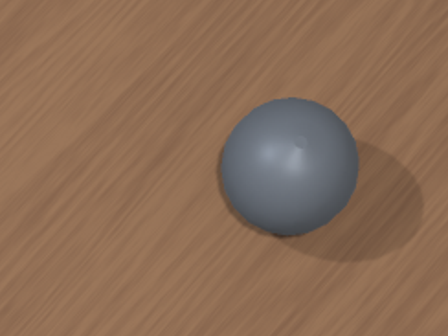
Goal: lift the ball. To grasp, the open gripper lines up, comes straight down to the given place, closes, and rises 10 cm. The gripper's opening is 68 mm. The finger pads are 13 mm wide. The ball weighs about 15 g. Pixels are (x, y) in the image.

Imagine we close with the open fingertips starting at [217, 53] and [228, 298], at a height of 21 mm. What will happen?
It slips out as the fingers close.
